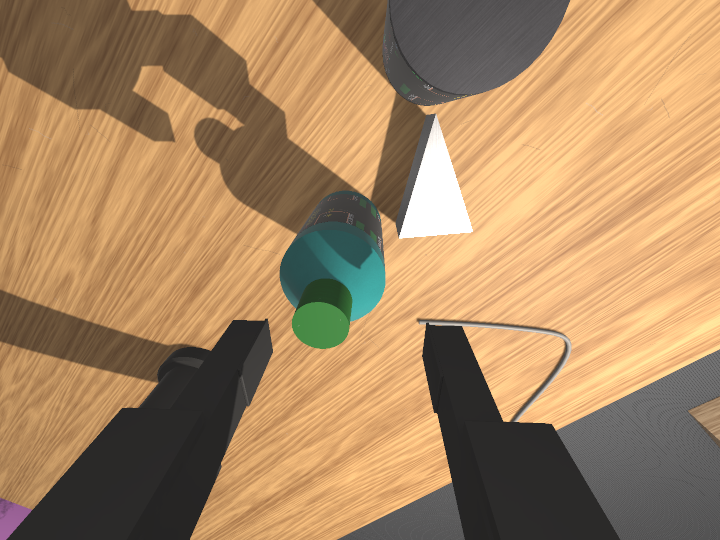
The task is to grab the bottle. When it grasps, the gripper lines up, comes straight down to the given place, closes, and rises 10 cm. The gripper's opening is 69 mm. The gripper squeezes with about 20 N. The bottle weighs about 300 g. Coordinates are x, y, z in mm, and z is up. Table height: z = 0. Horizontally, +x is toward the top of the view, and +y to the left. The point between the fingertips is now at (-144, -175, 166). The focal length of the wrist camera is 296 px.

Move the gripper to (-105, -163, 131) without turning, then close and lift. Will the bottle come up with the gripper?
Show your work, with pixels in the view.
Open fingertips: (259, 228) and (397, 230)
Their height above the table: 131 mm
Way in: clear.
Between the pads: nothing. They close 17 mm to the side of it.
Answer: No.

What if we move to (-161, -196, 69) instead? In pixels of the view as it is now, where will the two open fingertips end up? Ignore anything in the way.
(340, 272) and (430, 274)

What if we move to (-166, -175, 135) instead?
(292, 331) and (412, 334)

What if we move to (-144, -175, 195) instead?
(245, 387) and (436, 393)

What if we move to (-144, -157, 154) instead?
(242, 319) and (383, 323)

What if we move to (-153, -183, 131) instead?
(305, 308) and (427, 311)

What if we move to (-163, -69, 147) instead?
(97, 336) and (220, 340)

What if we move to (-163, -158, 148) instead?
(254, 342) and (383, 346)

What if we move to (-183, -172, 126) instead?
(294, 344) and (403, 347)
